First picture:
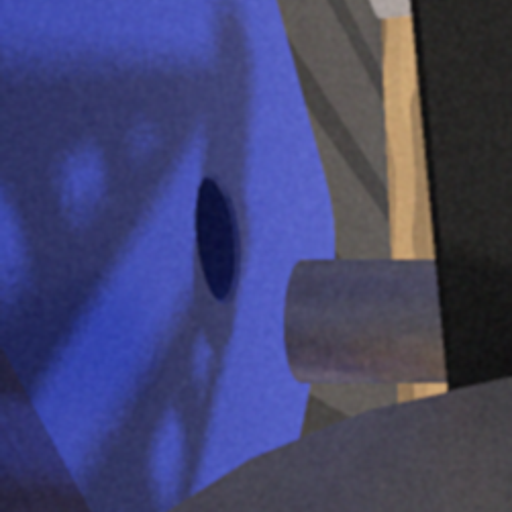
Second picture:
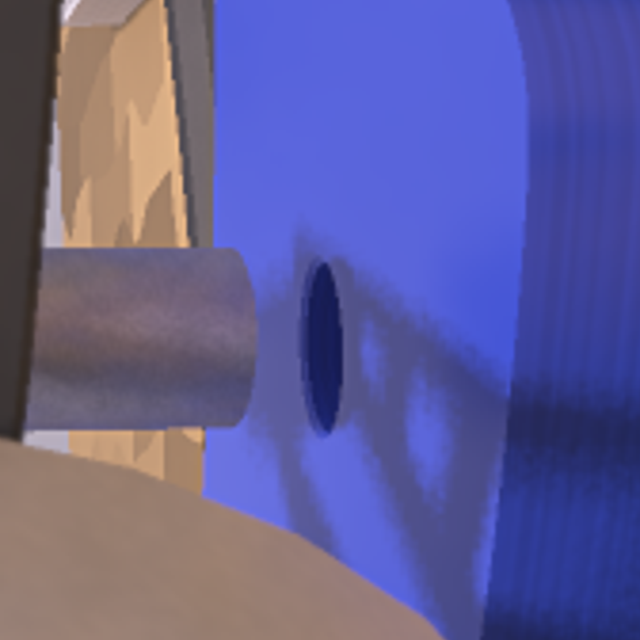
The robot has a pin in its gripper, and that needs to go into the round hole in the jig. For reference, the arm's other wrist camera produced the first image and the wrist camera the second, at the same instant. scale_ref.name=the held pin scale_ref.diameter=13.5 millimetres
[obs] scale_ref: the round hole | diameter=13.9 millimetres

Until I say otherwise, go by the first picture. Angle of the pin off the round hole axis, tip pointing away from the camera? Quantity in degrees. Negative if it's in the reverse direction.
2
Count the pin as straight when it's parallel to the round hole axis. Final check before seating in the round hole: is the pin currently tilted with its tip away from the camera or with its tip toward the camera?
It is tilted with its tip 2° away from the camera.
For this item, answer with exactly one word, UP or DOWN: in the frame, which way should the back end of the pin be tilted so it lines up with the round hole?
UP
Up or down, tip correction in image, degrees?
Down 5°
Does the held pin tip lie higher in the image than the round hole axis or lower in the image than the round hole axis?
Lower
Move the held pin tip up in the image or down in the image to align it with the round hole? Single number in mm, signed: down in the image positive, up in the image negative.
-10
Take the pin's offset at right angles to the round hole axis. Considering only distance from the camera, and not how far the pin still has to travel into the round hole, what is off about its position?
It is too close to the camera
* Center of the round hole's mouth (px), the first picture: [219, 238]
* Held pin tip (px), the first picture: [302, 320]
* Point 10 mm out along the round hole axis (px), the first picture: [308, 230]
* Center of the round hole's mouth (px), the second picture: [320, 347]
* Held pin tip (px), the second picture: [229, 337]
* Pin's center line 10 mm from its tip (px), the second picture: [100, 338]
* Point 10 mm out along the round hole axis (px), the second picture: [201, 351]
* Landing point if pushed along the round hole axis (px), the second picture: [355, 333]
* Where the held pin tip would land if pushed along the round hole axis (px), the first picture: [212, 329]
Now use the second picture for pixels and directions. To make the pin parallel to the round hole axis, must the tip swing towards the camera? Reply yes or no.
Yes
